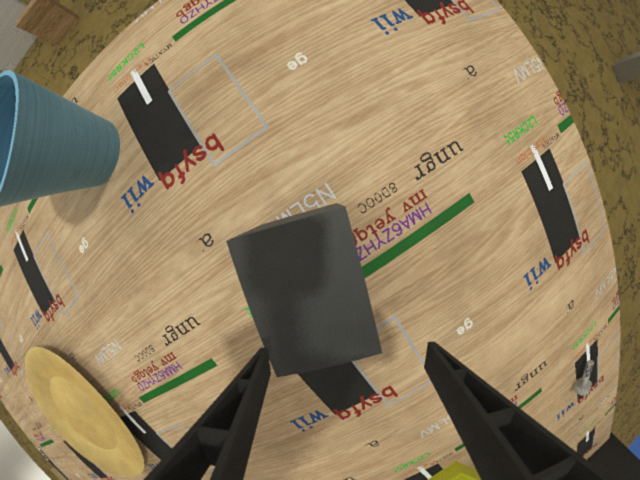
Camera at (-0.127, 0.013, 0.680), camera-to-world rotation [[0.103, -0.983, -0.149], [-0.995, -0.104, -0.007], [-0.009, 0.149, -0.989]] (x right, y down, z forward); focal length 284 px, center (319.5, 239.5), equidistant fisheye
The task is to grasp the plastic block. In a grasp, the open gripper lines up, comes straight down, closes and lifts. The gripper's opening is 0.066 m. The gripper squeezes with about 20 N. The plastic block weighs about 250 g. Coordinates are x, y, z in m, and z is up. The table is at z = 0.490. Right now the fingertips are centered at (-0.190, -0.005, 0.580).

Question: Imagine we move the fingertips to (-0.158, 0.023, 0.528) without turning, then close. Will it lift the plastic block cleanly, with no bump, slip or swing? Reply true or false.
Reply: true

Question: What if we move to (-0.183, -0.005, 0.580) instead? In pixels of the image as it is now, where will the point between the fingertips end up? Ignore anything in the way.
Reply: (351, 347)

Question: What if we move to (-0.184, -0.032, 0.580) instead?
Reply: (415, 350)

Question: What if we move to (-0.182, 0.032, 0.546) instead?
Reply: (273, 302)

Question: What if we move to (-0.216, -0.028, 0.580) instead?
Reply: (390, 407)

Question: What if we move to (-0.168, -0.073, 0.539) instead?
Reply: (463, 290)

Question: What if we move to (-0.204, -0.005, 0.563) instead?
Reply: (342, 365)

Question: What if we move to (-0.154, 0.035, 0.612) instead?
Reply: (228, 294)

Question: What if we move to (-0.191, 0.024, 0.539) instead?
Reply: (288, 315)
